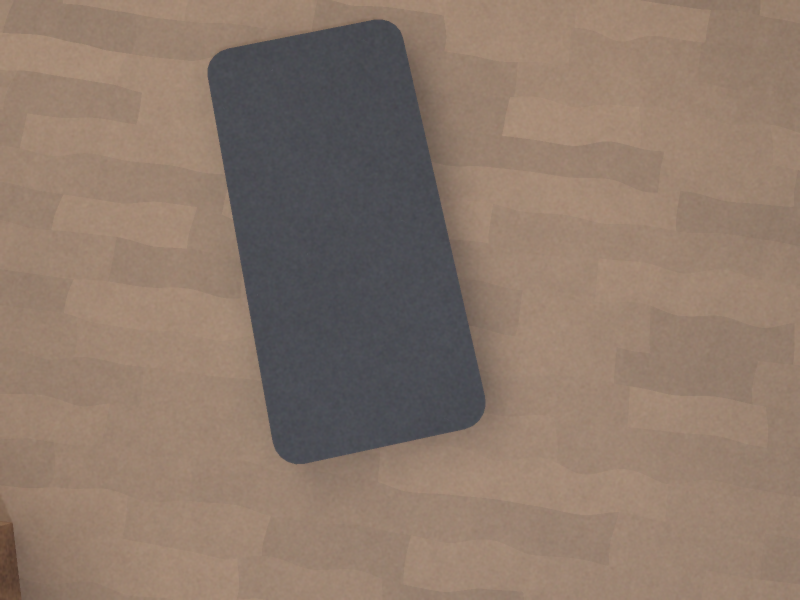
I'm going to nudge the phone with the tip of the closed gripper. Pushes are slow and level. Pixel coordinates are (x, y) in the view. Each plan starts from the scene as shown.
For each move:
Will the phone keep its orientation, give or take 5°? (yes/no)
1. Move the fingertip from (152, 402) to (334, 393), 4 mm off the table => no
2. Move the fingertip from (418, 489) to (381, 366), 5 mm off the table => yes
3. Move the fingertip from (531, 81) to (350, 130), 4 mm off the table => no
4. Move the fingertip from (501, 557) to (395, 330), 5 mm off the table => yes
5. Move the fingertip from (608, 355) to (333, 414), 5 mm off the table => no
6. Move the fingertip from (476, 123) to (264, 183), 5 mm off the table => no
